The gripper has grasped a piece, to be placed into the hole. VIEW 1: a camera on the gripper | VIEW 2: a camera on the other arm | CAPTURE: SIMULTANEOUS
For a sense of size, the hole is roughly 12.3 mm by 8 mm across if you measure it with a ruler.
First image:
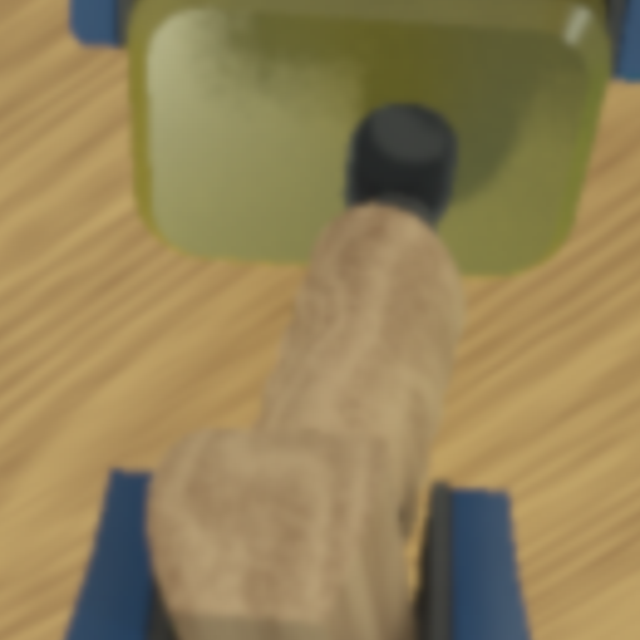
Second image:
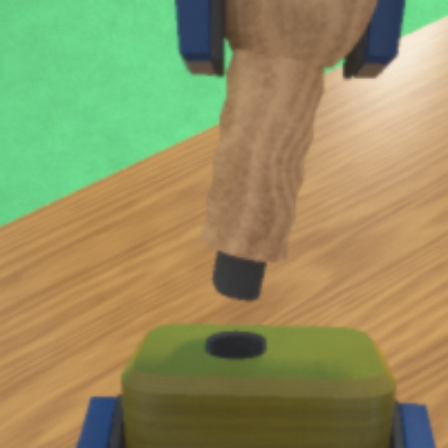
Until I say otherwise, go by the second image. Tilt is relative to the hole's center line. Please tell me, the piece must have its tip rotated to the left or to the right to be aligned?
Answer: To the right.
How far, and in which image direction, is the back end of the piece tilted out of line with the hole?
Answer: 10° to the right
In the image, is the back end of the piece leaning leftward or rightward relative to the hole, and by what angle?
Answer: Rightward, 10°
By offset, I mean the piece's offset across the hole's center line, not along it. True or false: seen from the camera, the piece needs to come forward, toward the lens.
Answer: True
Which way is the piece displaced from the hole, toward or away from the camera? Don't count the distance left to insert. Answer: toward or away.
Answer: away
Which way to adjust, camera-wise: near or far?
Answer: Near.
